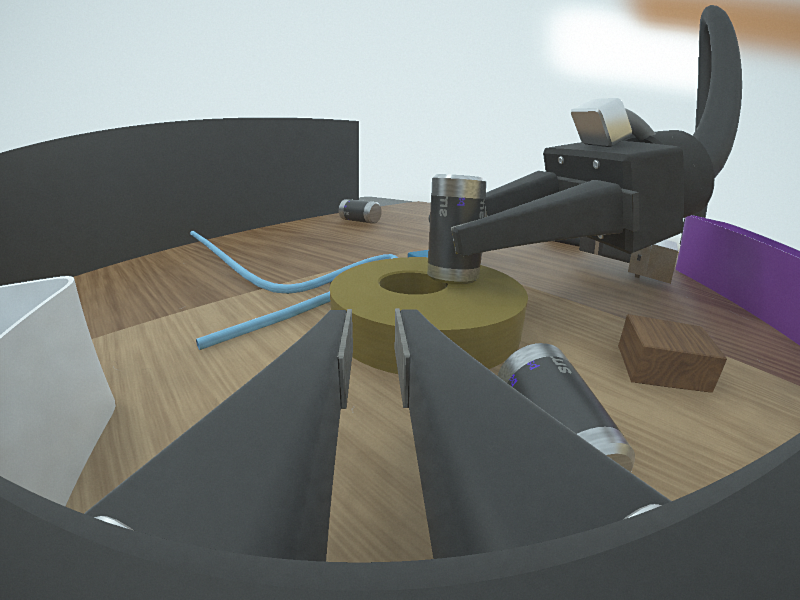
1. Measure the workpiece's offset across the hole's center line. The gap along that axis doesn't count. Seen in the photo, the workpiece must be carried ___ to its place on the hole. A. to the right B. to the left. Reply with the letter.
B

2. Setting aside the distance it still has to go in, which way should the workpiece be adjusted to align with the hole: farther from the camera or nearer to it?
Nearer

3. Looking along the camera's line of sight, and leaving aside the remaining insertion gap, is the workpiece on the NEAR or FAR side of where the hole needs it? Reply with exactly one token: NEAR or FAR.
FAR

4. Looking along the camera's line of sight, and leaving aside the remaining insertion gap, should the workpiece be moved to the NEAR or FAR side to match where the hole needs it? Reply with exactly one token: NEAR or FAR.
NEAR

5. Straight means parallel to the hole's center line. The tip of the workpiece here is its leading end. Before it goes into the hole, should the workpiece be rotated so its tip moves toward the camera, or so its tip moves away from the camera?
It should be rotated so its tip moves away from the camera.
